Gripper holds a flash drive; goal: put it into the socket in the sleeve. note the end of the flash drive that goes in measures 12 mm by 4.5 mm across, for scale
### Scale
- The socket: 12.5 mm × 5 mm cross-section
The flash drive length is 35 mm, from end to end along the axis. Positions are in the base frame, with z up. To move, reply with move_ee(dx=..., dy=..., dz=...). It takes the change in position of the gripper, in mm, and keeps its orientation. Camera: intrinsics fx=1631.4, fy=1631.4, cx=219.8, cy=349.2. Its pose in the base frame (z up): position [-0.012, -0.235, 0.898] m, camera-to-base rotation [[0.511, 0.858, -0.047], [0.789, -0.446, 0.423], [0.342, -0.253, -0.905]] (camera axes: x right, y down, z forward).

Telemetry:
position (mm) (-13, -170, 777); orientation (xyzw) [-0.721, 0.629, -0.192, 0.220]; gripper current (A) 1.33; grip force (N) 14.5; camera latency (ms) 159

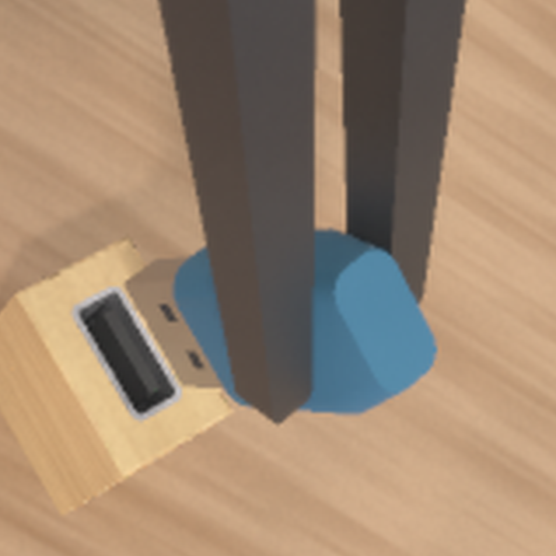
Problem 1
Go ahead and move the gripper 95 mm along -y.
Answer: move_ee(dx=0, dy=-95, dz=0)

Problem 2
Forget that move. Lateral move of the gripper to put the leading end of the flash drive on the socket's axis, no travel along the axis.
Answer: move_ee(dx=0, dy=-1, dz=0)
